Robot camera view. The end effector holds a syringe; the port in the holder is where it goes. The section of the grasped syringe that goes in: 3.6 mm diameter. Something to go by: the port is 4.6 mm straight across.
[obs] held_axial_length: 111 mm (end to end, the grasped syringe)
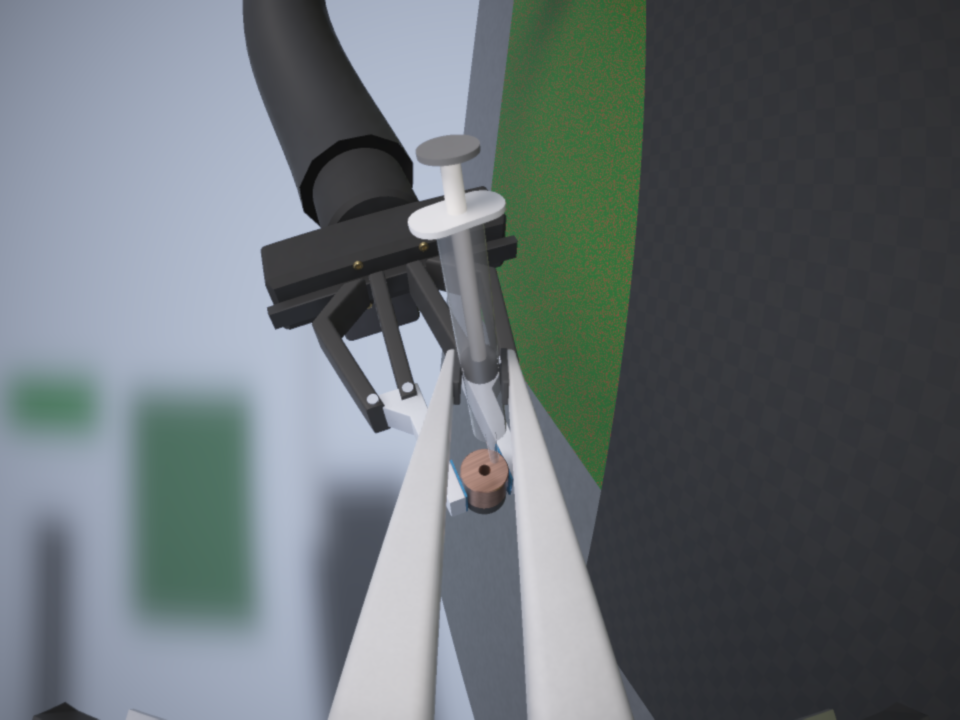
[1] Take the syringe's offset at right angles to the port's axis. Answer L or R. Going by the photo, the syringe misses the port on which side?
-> R
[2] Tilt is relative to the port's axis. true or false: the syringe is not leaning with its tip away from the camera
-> true
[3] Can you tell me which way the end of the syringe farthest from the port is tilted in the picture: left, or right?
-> Left
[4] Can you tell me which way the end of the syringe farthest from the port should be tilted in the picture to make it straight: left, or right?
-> Right
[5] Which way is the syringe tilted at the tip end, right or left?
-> Right
